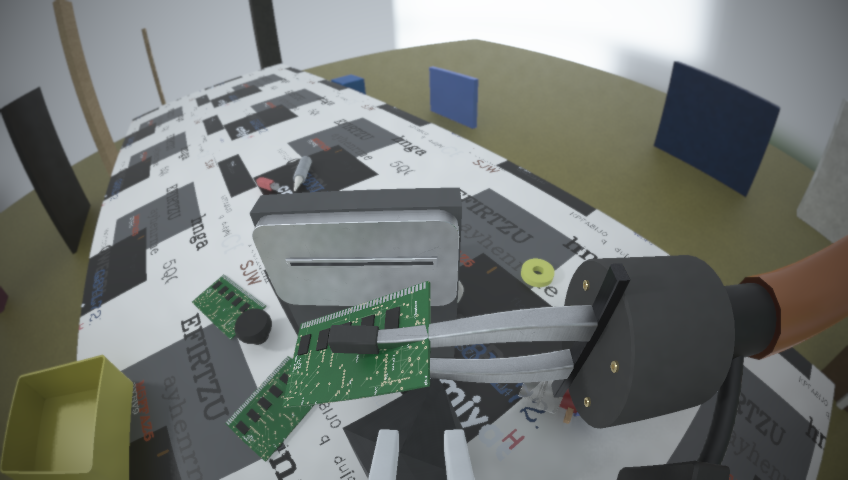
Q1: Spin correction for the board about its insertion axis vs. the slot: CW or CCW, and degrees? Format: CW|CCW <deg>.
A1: CW 28
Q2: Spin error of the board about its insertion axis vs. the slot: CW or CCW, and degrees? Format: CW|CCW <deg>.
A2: CCW 28
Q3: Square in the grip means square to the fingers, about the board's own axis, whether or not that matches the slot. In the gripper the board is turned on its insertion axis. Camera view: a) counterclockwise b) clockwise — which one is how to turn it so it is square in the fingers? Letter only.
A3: b
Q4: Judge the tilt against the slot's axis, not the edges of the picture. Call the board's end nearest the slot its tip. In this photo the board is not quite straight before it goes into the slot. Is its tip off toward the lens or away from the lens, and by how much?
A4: Toward the lens, 4°
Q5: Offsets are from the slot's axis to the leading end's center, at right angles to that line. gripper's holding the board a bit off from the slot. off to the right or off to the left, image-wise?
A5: to the right
